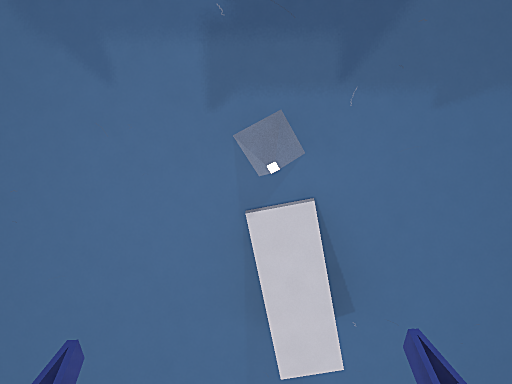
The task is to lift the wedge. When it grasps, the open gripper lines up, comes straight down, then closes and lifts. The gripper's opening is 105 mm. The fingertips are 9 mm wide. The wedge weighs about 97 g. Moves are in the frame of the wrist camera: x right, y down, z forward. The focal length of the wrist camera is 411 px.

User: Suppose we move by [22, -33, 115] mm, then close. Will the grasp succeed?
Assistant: No.
